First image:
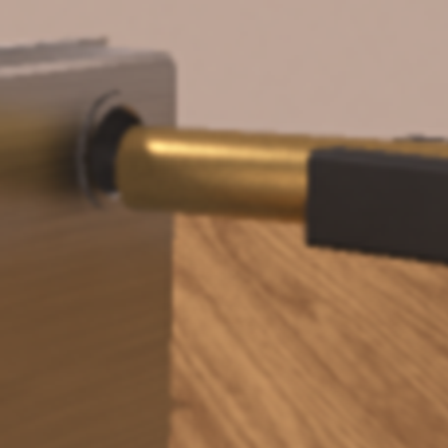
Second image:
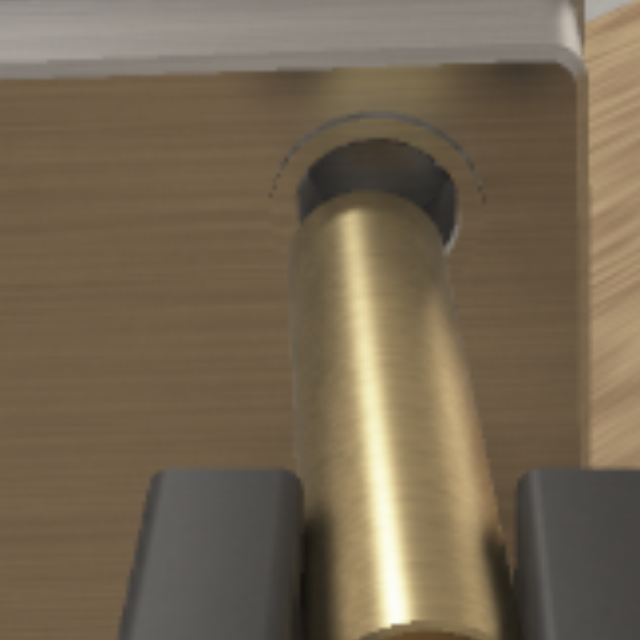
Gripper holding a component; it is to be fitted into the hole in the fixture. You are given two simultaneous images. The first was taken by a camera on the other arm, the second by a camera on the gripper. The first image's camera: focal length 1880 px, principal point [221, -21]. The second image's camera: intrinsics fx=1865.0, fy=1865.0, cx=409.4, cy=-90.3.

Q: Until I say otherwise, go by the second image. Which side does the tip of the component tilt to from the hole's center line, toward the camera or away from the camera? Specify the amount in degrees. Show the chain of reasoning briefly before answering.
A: If it were straight, the component would be seen about 31° from end-on
It's seen about 29° from end-on
Its rear end leans 31 - 29 = 2° toward the camera, so its tip points away from the camera
So: 2° away

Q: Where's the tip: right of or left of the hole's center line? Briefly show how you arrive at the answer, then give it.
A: Tip at [366, 262], hole at [377, 214]
Gap along the axis ≈ 4.3 mm
Pushed straight in, it lands at [367, 236]
Its miss has a component of 8.7 px left
Scale that way ≈ 11.47 px/mm
Offset = 8.7 / 11.47 = 0.8 mm
So: Left

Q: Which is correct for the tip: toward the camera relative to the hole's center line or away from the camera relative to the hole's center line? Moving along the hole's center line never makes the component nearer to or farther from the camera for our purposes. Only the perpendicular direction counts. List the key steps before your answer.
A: The second image: tip at [366, 262], hole at [377, 214]
The first image: tip at [137, 167], hole at [119, 151]
Let g be the gap along the axis, d the offset away from the second image's camera, and s the offset to the right in the second image
s ≈ -0.8 mm
In the second image it looks 4.0 mm out along the axis: 0.49 g + 0.87 d = 4.0
In the first image it looks 3.2 mm out along the axis: 0.82 g + 0.05 d + 0.58 s = 3.2
Solving: g = 4.3 mm, d = 2.2 mm
So: Away

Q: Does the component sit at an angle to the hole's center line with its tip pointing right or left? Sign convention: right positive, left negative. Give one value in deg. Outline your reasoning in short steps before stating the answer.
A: Tip at [366, 262]
30 mm back along its center line: [392, 472]
If it were straight, that would be at [357, 484]
The difference has a component of 34.4 px right
At about 14.28 px/mm, that's 34.4 / 14.28 = 2.4 mm
Its rear end leans asin(2.4 / 30) = 5° that way, so its tip points left
So: -5
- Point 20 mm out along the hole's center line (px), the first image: [226, 163]
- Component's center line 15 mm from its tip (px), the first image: [223, 173]
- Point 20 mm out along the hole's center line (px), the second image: [372, 343]
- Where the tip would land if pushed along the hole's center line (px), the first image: [115, 165]
